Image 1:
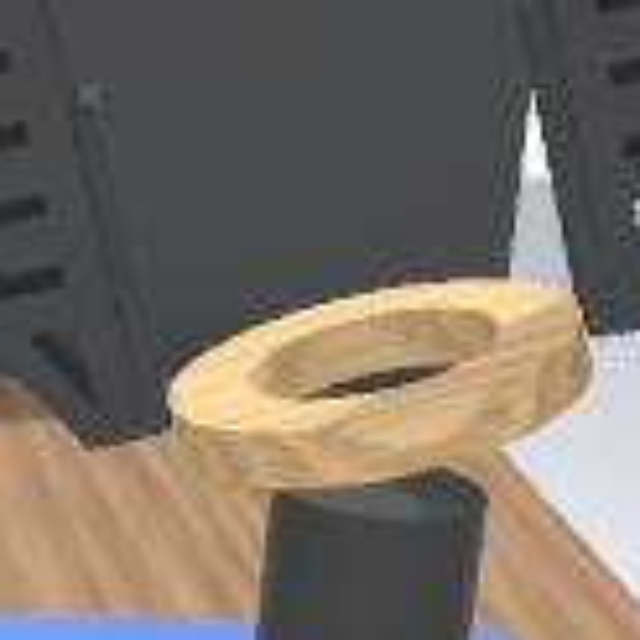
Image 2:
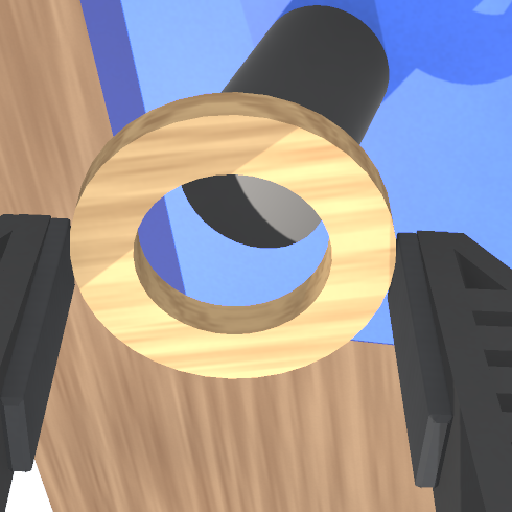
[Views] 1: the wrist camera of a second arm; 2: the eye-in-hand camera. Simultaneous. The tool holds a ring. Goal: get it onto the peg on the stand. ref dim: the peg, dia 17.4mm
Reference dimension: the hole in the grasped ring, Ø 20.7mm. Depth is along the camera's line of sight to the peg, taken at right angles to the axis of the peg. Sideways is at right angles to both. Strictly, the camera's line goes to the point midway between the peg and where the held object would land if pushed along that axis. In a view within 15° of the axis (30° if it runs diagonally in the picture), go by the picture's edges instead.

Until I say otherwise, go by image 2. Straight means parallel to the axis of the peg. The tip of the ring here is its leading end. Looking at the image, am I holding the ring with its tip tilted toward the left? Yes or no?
Yes
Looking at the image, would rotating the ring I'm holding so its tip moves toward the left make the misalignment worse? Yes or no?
Yes
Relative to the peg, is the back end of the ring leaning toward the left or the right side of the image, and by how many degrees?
Toward the right side, 16.2 degrees
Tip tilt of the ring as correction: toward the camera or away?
As correction, the tip should be tilted 9.2° toward the camera.
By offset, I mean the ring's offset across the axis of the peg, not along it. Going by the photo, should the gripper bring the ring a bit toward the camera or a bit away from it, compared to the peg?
A bit toward the camera, 3 mm.
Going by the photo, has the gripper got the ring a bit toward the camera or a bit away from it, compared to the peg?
A bit away from the camera, 3 mm.
